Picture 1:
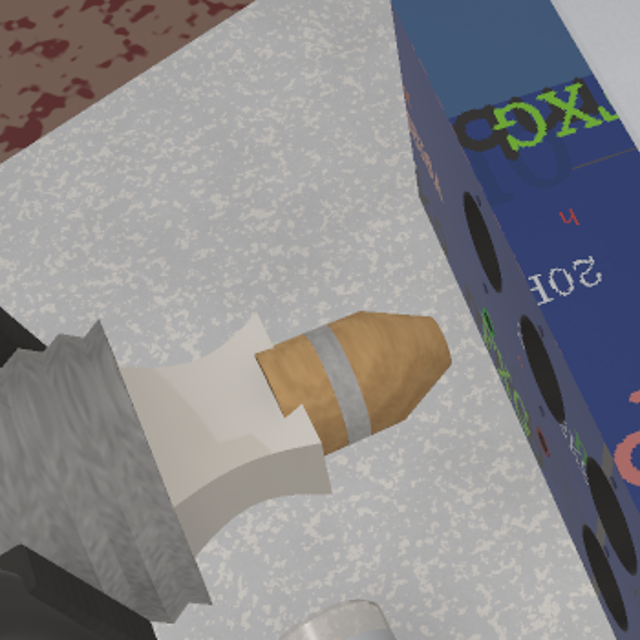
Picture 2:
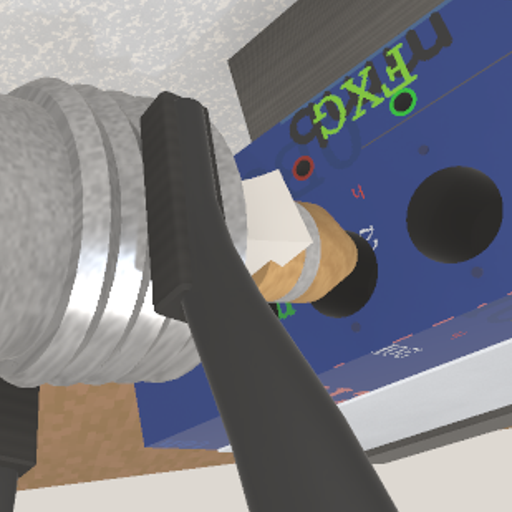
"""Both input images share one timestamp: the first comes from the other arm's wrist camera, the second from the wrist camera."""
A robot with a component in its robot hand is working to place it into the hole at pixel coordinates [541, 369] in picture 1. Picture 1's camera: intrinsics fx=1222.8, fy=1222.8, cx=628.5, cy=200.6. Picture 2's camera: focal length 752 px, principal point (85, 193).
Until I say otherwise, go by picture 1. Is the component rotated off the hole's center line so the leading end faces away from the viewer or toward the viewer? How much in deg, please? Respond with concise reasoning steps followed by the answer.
If it were straight, the component would be seen about 84° from end-on
It's seen about 77° from end-on
Its tail end leans 84 - 77 = 7° toward the viewer, so its leading end points away from the viewer
So: 7° away

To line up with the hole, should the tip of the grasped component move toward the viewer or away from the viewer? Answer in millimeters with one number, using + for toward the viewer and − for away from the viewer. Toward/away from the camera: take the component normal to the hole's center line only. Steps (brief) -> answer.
Picture 1: leading end at (439, 341), hole at (541, 369)
Picture 2: leading end at (338, 255), hole at (338, 273)
Let g be the gap along the axis, d the offset away from picture 1's camera, and s the offset downward in picture 1
s ≈ -10.0 mm
In picture 1 it looks 13.9 mm out along the axis: 0.98 g + 0.18 d = 13.9
In picture 2 it looks -3.4 mm across the axis (down is positive): -0.99 d + 0.14 s = -3.4
Solving: g = 13.8 mm, d = 2.0 mm
So: +2.0
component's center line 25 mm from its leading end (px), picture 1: (291, 404)
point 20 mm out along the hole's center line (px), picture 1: (424, 413)
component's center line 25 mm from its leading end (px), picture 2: (243, 247)
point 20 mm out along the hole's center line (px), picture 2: (276, 258)
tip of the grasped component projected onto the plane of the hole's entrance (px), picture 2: (380, 266)
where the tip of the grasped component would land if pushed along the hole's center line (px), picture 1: (519, 312)

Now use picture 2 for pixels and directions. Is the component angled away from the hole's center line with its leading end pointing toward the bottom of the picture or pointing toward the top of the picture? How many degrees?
7° up

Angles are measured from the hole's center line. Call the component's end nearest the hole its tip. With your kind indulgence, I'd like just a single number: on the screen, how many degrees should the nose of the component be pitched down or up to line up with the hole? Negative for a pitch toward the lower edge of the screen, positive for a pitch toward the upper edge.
-7°

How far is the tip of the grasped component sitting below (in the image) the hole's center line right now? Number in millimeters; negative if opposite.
-3.6
